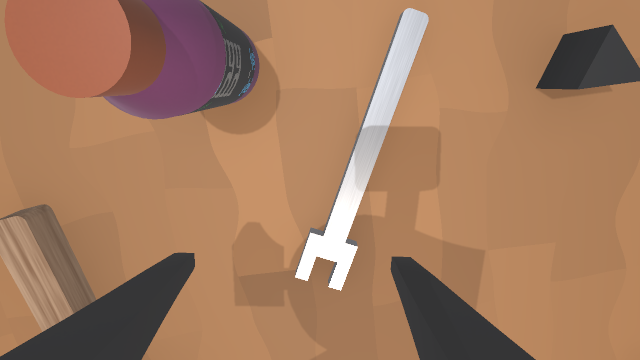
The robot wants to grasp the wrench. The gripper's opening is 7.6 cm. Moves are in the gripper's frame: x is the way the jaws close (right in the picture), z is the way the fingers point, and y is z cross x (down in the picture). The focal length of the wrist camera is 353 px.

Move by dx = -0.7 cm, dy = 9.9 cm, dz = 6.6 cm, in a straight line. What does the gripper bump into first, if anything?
Nothing

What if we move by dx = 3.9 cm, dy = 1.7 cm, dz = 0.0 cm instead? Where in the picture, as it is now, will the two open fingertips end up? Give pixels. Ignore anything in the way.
(295, 299) and (484, 302)

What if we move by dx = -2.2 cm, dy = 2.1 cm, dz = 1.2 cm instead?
(157, 288) and (332, 292)

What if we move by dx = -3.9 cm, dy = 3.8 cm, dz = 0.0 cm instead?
(107, 341) and (290, 344)

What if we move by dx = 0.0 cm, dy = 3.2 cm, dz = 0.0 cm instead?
(200, 330) and (385, 333)
